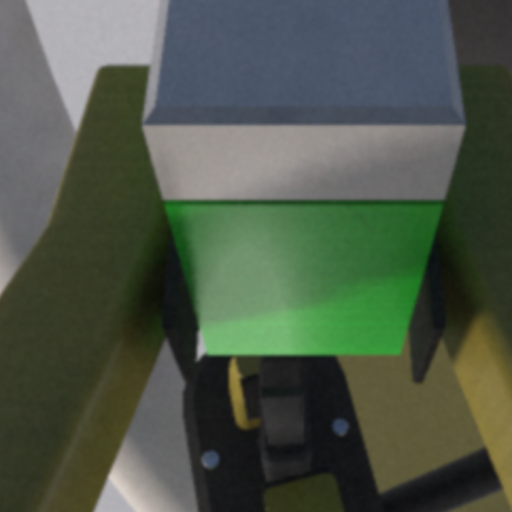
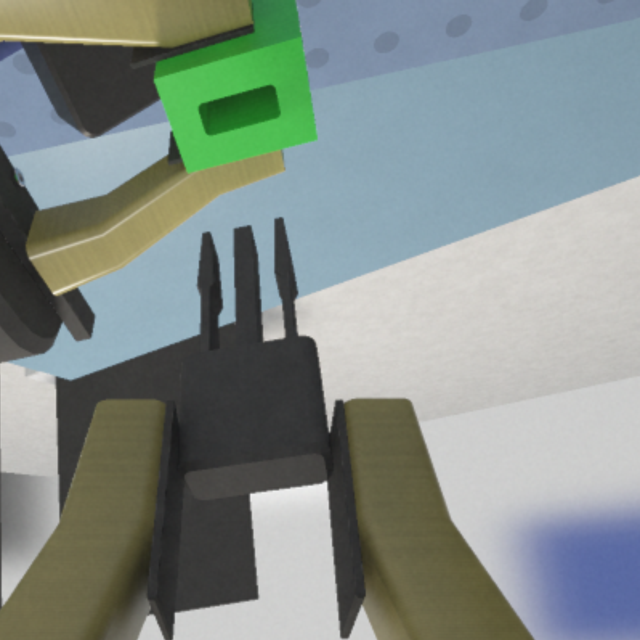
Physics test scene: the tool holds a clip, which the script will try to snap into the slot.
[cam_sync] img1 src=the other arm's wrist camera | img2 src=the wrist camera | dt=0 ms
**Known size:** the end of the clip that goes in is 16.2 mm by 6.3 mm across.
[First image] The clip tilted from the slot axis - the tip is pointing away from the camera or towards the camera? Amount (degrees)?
Towards, 1°

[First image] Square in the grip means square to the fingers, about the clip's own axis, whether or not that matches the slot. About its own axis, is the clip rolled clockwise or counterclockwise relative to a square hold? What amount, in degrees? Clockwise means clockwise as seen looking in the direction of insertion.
Counterclockwise, 11°
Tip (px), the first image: (280, 350)
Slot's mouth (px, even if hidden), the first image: (303, 229)
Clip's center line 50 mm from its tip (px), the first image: (286, 431)
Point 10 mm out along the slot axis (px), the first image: (303, 267)
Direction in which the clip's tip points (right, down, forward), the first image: [0.00, -0.55, -0.84]
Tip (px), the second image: (245, 240)
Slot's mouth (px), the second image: (239, 111)
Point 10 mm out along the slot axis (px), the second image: (239, 135)
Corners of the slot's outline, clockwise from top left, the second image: (196, 104), (274, 83), (281, 117), (206, 137)
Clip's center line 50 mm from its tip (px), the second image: (256, 473)
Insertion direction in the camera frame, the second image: [-0.03, -0.83, 0.56]
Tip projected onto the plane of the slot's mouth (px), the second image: (243, 128)
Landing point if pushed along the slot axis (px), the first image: (271, 229)

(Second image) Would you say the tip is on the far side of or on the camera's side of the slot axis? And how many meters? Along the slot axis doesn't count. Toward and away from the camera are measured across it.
Far side, 0.0036 m

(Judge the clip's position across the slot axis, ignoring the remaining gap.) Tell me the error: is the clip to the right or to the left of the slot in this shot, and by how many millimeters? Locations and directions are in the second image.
To the right, 0.9 millimeters
